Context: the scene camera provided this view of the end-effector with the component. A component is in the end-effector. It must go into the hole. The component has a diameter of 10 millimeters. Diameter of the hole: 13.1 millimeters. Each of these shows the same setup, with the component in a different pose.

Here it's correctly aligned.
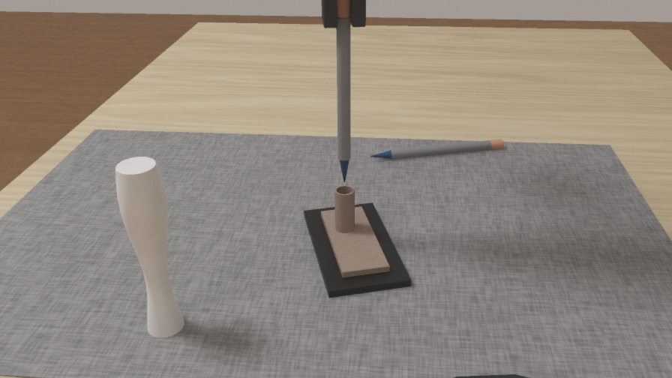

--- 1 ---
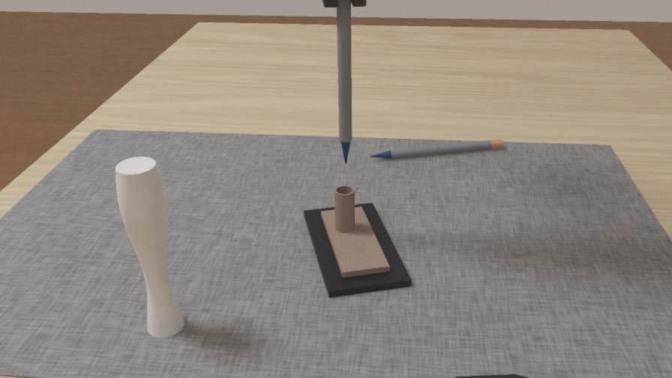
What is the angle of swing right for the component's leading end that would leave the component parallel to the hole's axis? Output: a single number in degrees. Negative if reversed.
0

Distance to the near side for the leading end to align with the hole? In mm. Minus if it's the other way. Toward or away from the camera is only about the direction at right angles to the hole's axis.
5.9

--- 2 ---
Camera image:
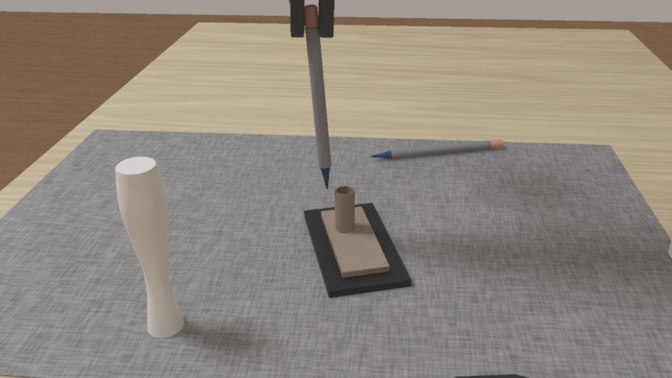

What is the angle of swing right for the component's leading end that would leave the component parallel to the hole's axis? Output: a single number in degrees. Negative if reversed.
-4

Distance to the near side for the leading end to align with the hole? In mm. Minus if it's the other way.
-0.5

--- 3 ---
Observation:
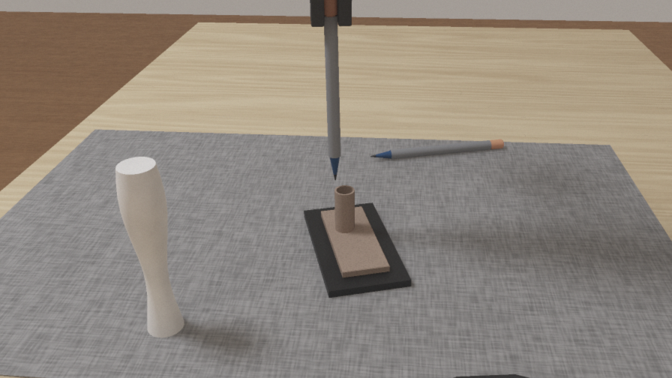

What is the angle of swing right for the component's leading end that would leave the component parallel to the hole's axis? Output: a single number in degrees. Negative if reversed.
-1

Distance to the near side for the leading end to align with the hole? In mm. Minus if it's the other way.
7.1

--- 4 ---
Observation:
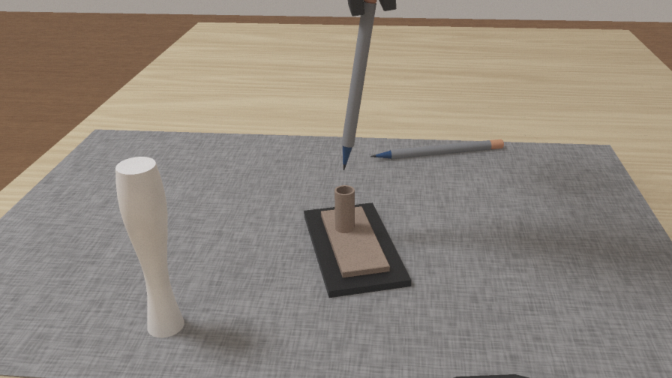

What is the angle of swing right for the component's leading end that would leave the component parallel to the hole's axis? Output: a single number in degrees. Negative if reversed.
9

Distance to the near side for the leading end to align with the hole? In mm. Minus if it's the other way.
5.1

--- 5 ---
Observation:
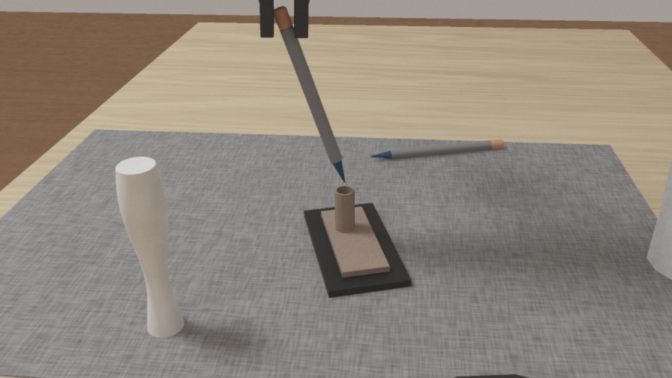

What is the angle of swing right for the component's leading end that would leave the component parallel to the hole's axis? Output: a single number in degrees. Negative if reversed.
-18

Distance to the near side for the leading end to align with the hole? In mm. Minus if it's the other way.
0.1
